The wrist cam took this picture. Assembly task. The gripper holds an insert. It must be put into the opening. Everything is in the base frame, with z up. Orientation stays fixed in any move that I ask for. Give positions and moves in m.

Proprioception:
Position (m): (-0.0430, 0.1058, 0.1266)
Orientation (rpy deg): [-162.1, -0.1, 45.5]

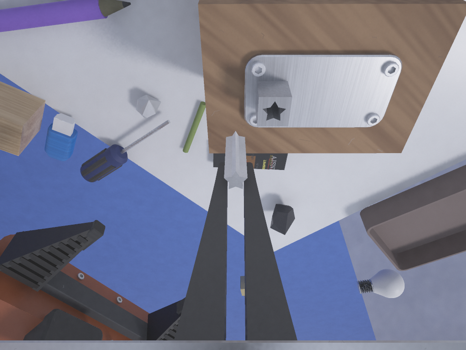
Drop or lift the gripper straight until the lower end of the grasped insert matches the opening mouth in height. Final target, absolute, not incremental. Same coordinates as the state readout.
(-0.0430, 0.1058, 0.1186)
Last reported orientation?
[-162.1, -0.1, 45.5]
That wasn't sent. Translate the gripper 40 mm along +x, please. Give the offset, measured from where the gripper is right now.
(0.0400, 0.0000, 0.0000)
